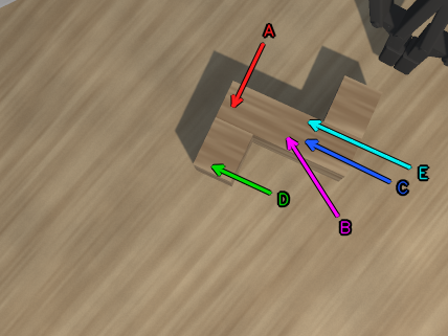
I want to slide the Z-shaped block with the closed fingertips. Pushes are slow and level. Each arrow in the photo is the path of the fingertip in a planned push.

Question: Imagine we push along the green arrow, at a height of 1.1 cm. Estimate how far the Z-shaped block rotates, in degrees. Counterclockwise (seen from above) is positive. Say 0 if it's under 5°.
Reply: -20
